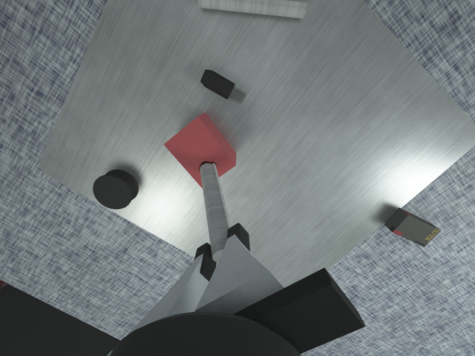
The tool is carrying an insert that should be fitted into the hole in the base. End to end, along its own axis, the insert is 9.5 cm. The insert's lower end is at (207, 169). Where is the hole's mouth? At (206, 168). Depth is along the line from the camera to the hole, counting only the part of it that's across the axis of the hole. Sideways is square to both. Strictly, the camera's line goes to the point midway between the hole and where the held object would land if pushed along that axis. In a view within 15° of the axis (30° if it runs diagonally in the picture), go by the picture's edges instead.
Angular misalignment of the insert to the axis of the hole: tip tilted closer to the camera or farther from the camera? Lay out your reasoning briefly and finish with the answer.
Tip at (207, 169)
50 mm back along its center line: (213, 205)
If it were straight, that would be at (198, 191)
The difference has a component of 9.3 px farther from the camera
At about 1.16 px/mm, that's 9.3 / 1.16 = 8.0 mm
Its back end leans asin(8.0 / 50) = 9° that way, so its tip points closer to the camera
Answer: closer
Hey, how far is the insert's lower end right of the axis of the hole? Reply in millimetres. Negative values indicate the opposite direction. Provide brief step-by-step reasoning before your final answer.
Tip at (207, 169), hole at (206, 168)
Gap along the axis ≈ 4.2 mm
Pushed straight in, it lands at (207, 167)
Its miss has a component of 0.3 px right
Scale that way ≈ 1.03 px/mm
Offset = 0.3 / 1.03 = 0.3 mm
Answer: 0.3
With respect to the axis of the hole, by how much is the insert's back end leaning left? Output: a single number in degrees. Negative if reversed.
-18
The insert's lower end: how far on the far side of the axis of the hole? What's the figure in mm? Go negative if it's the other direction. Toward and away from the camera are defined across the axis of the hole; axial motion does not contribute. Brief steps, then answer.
Tip at (207, 169), hole at (206, 168)
Gap along the axis ≈ 4.2 mm
Pushed straight in, it lands at (207, 167)
Its miss has a component of 1.3 px closer to the camera
Scale that way ≈ 0.95 px/mm
Offset = 1.3 / 0.95 = 1.4 mm
Answer: -1.4
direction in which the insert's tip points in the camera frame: [-0.22, -0.60, 0.77]
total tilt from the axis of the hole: 20°
